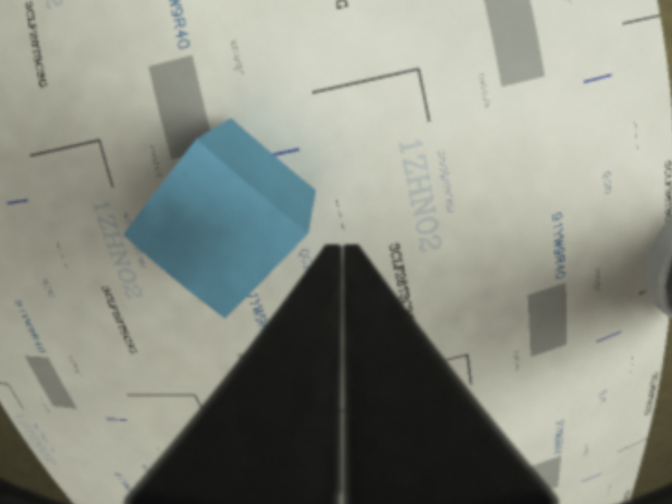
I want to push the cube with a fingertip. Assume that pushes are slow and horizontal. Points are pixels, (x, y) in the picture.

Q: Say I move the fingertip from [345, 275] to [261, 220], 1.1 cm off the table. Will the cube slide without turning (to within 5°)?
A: Yes
